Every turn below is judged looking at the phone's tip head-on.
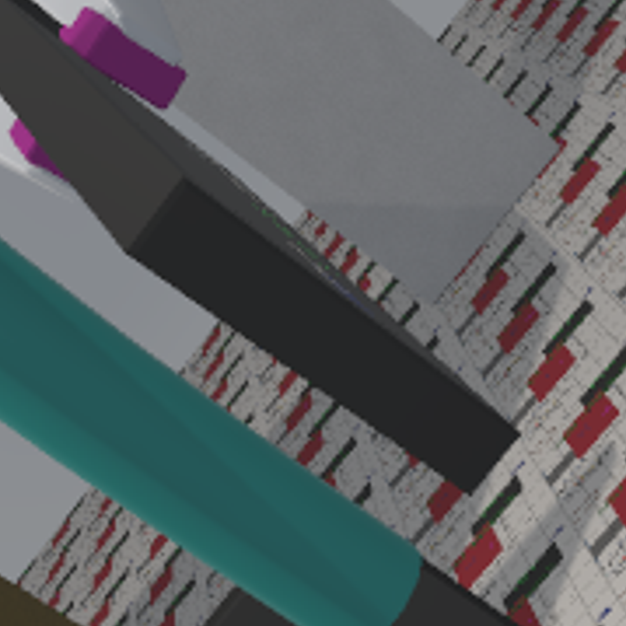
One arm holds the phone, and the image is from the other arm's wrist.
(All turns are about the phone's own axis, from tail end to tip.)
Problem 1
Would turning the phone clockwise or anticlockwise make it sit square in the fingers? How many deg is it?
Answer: anticlockwise, 5°
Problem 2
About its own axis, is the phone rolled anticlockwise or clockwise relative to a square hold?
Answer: clockwise
